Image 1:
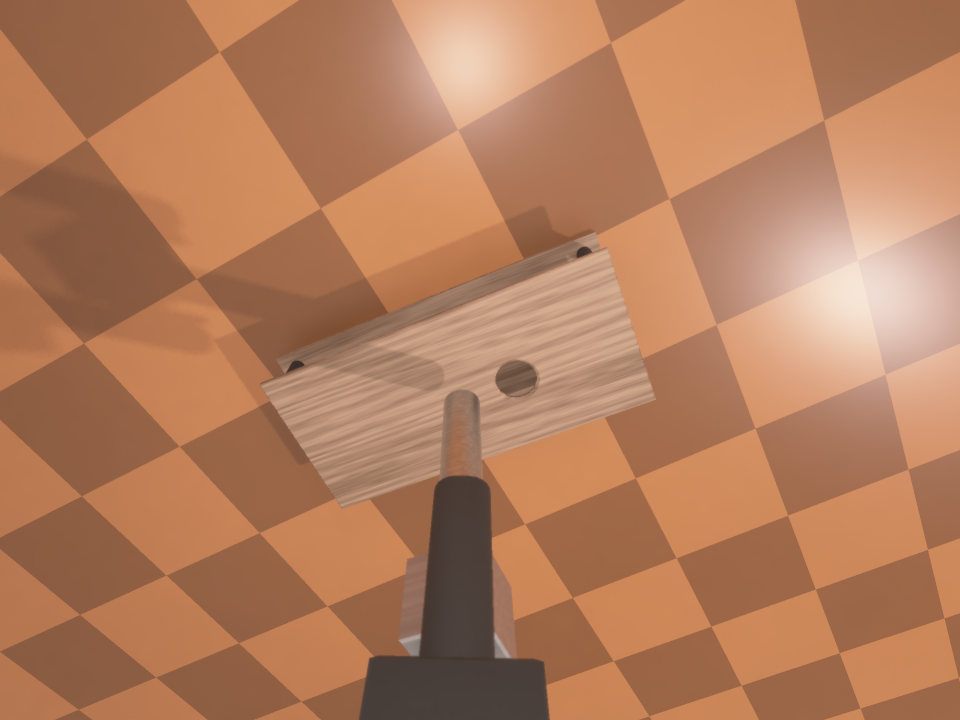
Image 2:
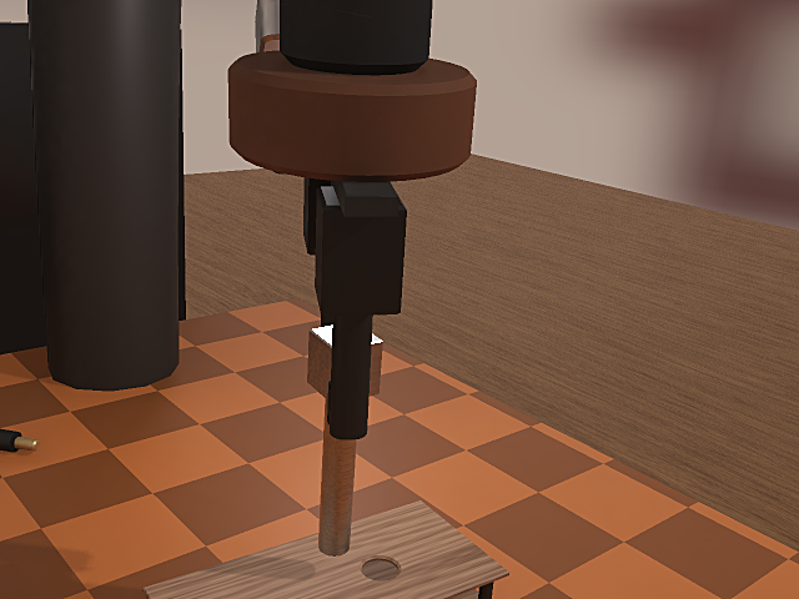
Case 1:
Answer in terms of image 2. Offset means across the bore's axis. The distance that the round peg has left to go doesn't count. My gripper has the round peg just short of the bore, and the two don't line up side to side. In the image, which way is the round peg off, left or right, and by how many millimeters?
Left, 16.6 mm

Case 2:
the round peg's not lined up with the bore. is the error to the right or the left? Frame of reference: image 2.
to the left

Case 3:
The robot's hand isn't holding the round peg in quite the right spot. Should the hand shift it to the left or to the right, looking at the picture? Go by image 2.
It should shift it to the right.

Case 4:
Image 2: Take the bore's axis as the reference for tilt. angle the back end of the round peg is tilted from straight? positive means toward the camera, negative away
+4°

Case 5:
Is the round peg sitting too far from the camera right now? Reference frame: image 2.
No
